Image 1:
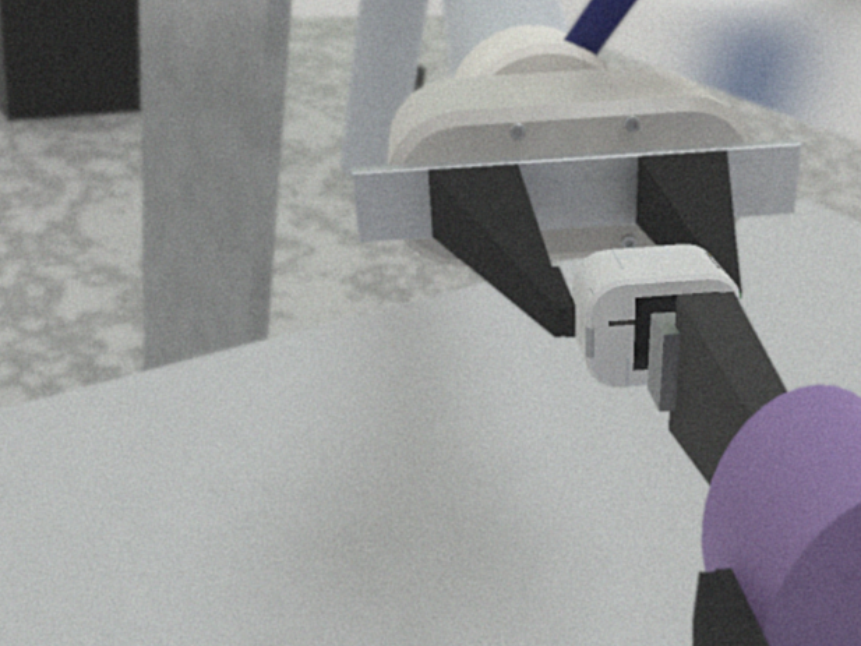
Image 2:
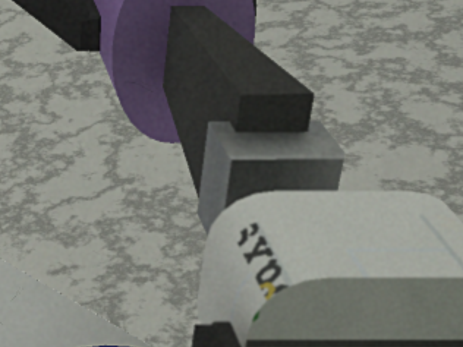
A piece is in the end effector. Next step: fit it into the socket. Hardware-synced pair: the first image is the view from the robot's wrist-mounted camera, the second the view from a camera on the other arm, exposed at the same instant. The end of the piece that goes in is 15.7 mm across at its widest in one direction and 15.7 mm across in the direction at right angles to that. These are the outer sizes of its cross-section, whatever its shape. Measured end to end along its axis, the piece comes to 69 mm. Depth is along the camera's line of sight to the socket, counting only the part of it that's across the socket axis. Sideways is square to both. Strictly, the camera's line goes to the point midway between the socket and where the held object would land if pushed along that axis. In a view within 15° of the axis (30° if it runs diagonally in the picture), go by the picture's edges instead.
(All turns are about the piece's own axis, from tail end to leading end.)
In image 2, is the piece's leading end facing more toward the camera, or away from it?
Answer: Toward

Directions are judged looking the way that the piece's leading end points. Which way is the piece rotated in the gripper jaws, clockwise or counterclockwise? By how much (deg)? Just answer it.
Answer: Counterclockwise, 2 degrees

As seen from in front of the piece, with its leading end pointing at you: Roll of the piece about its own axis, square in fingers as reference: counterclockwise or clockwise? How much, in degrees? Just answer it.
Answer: Clockwise, 2 degrees

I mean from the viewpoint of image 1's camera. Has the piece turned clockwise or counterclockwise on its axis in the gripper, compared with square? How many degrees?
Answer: Counterclockwise, 2 degrees
